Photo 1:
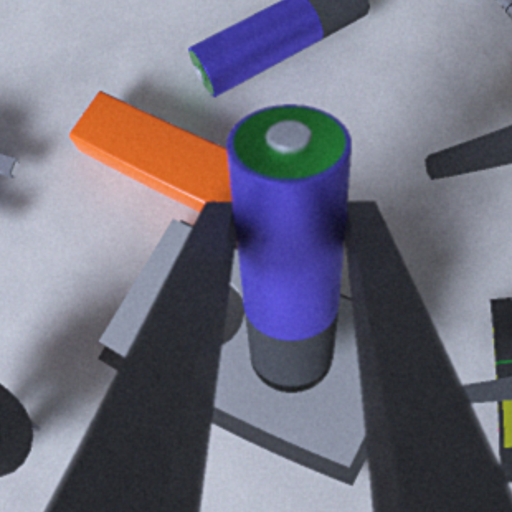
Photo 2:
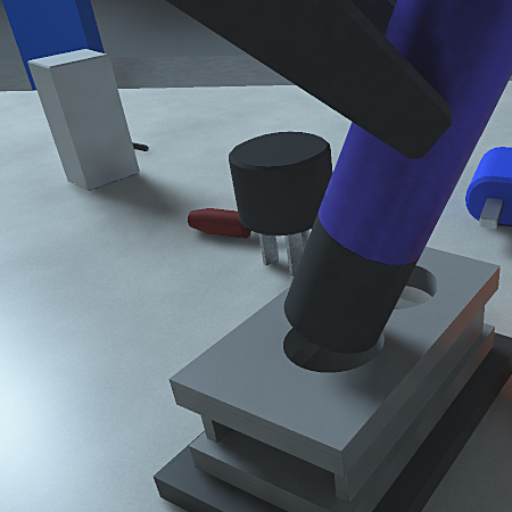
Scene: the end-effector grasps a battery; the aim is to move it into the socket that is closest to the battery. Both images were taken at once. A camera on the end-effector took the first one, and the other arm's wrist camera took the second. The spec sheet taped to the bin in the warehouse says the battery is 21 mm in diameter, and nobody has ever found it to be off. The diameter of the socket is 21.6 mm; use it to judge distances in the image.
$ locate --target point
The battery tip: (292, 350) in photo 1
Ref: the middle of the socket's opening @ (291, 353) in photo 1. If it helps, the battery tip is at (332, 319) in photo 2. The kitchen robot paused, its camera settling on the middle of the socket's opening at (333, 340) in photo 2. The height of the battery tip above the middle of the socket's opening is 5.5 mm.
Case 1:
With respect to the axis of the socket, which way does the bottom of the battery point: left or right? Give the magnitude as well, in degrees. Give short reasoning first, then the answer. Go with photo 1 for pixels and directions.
Bottom at (292, 350)
50 mm back along its center line: (290, 220)
If it were straight, that would be at (289, 320)
The difference has a component of 1.4 px right
At about 5.61 px/mm, that's 1.4 / 5.61 = 0.2 mm
Its top leans asin(0.2 / 50) = 0° that way
So: 0°

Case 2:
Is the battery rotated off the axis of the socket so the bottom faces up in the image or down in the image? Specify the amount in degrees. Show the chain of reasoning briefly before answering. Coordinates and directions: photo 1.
Bottom at (292, 350)
50 mm back along its center line: (290, 220)
If it were straight, that would be at (289, 320)
The difference has a component of 105.5 px up in the image
At about 5.3 px/mm, that's 105.5 / 5.3 = 19.9 mm
Its top leans asin(19.9 / 50) = 23° that way, so its bottom points down in the image
So: Down, 23°
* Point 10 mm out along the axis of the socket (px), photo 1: (291, 349)
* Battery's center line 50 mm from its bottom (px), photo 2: (430, 96)
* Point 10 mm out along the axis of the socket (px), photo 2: (330, 301)
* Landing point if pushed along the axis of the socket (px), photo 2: (334, 340)
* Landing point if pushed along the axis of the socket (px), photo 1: (292, 352)
